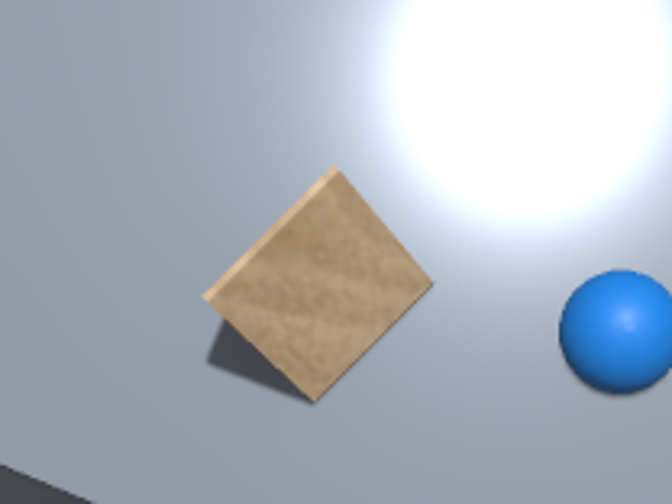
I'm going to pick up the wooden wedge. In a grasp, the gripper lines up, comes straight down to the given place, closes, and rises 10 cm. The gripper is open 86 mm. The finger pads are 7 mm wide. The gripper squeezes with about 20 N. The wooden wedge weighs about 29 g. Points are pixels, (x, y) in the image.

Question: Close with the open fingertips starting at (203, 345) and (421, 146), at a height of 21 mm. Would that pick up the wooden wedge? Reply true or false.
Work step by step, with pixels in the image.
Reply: Way in: clear.
The fingers overlap it by 20 mm from their tips.
Width at the pads: 50 mm
Once gripped, the pads press on it head-on.
Weight: about 29 g
Center of mass: (312, 279), 6 mm horizontally from the middle of where it's gripped
The pads can hold that.
Answer: true
